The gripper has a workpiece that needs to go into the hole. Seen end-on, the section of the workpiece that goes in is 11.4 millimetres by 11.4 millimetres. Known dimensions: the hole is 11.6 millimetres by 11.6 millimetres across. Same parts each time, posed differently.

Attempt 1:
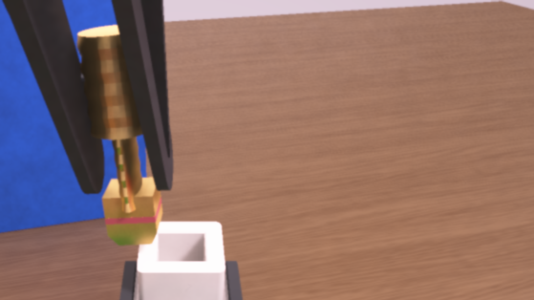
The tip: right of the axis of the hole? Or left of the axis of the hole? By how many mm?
10 mm left

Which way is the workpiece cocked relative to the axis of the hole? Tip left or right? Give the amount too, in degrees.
4° right

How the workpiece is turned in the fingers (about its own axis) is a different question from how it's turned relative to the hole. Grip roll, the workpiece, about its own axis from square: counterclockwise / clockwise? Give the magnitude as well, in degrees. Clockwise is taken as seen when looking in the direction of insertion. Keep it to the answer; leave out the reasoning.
0°

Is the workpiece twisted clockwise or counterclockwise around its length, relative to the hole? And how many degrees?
4° clockwise
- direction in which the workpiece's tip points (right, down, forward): [0.08, 0.88, 0.46]
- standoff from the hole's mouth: 3 mm

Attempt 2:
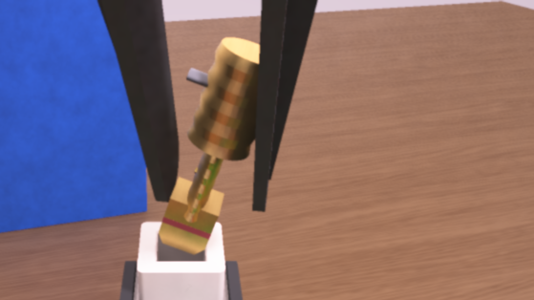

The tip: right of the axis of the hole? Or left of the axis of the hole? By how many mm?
0 mm

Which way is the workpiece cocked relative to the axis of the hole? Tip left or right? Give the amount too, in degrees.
18° left

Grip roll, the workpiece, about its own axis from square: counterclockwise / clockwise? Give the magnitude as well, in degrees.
1° counterclockwise

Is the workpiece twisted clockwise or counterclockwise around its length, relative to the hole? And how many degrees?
10° clockwise

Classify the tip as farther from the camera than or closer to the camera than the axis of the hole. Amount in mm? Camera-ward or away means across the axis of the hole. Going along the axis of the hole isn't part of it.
0 mm
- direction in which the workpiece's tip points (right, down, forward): [-0.30, 0.79, 0.54]
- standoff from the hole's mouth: 2 mm
